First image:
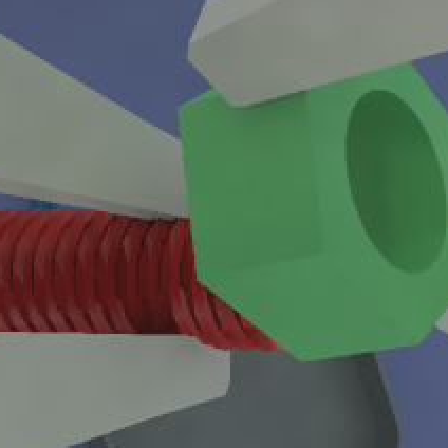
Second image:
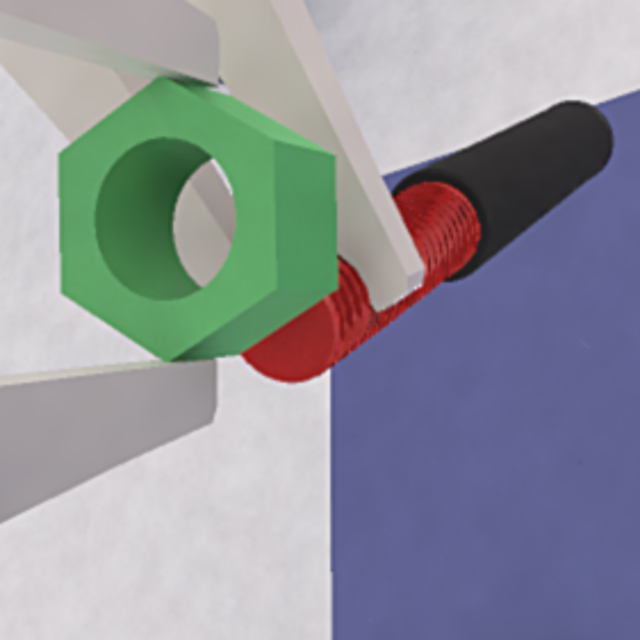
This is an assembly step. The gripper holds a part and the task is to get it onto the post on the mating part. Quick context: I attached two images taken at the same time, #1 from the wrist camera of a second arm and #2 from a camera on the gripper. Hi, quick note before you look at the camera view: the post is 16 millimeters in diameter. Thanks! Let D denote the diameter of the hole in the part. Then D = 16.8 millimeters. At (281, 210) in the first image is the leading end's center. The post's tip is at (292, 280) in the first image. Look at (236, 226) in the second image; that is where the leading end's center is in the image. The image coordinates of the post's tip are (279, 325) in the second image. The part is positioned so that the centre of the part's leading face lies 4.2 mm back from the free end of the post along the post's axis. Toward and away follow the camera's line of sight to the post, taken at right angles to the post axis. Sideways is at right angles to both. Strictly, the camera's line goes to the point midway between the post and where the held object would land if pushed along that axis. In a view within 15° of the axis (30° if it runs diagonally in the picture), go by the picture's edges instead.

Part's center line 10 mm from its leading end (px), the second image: (184, 221)
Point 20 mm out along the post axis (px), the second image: (184, 385)
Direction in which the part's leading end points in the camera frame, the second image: [0.28, -0.01, 0.96]

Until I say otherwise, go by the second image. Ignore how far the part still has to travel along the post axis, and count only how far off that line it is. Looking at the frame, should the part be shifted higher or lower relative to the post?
Lower

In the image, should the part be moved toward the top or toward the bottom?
Bottom

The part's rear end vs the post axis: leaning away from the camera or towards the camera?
Towards

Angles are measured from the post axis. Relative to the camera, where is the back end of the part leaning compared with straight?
Toward the camera
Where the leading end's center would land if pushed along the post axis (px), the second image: (255, 218)
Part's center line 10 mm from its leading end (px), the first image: (367, 190)

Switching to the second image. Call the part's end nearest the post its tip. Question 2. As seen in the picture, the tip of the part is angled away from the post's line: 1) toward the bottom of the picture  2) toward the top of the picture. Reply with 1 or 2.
1

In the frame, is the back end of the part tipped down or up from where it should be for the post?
up
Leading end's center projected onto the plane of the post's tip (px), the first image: (241, 210)
